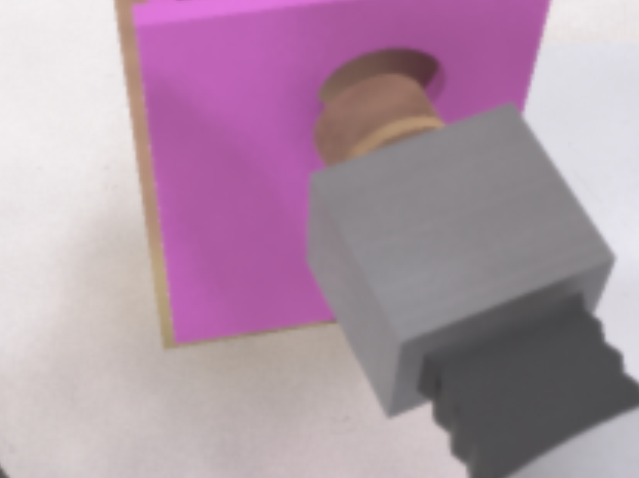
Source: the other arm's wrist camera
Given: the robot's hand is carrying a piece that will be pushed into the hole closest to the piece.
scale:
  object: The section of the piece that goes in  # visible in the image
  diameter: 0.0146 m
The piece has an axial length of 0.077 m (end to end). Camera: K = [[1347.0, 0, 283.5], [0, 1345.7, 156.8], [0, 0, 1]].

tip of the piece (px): (365, 114)
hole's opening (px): (381, 91)
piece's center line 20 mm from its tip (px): (442, 245)
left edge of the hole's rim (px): (318, 108)
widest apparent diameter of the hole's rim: 132 px
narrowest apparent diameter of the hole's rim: 78 px
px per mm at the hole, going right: 8.3
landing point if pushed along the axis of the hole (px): (360, 92)
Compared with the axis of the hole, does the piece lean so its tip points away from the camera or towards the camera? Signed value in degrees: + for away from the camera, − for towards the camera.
-3
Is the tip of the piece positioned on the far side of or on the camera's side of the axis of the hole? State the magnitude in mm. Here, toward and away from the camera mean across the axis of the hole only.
0.9 mm to the camera's side
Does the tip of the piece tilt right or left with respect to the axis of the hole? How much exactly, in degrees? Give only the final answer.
13 degrees left
